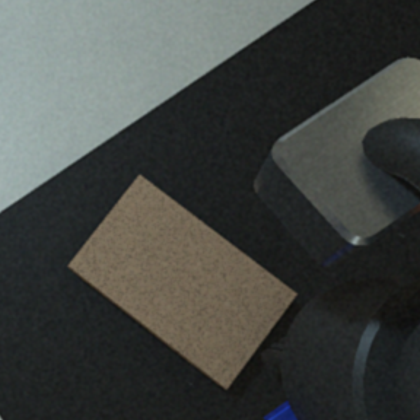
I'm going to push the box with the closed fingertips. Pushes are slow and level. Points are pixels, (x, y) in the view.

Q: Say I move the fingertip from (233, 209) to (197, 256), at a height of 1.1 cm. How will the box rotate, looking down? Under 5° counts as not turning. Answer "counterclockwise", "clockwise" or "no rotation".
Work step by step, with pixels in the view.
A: In the view, it goes mostly down.
The center of mass is at (178, 280).
The push's line passes through the center of mass.
Pushing down, through the center of mass, slides it with almost no turn.
Answer: no rotation
